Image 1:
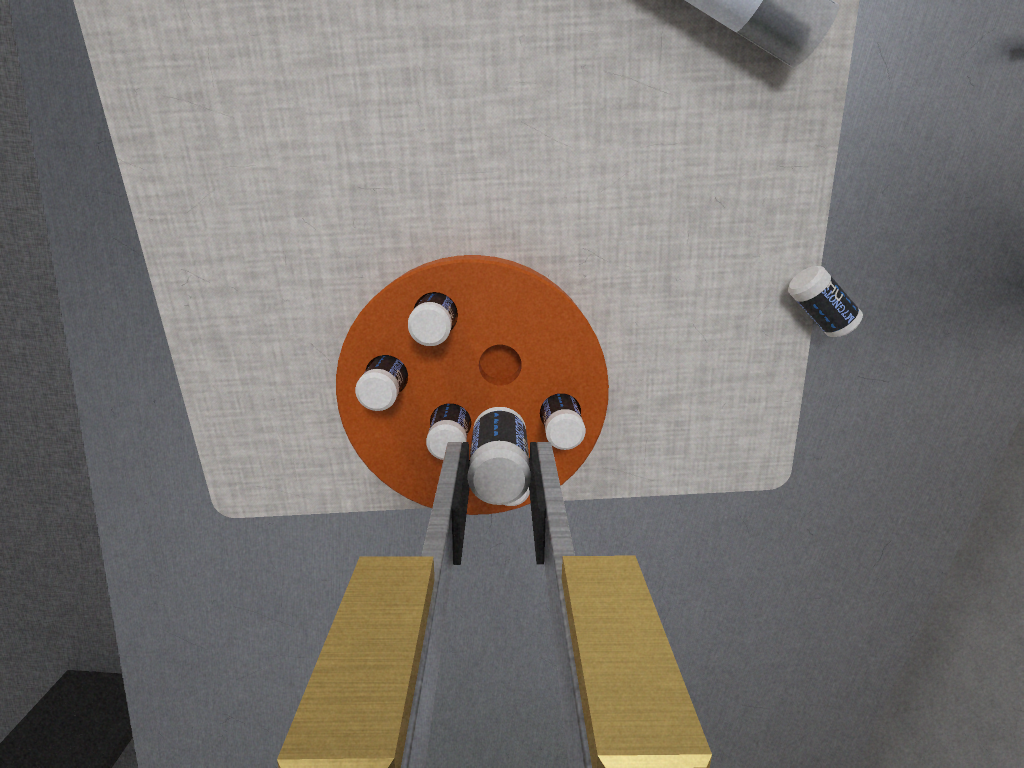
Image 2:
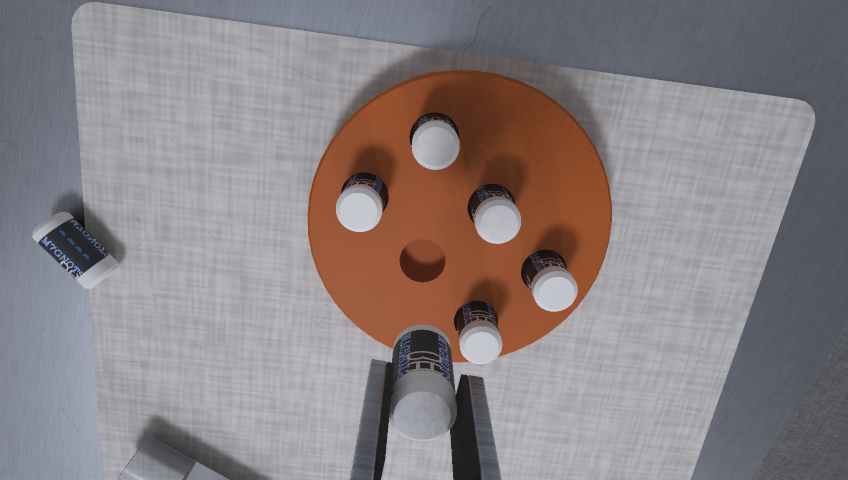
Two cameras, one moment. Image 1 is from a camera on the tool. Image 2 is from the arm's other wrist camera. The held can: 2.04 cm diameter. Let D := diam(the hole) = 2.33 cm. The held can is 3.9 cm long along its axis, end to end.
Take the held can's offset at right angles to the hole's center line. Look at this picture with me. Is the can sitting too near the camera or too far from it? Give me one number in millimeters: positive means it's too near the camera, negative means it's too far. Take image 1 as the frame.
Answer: +0.9 mm
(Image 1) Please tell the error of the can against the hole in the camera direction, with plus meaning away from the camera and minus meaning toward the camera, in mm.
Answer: -0.9 mm
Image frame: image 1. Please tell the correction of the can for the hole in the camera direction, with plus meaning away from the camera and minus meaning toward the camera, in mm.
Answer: +0.9 mm
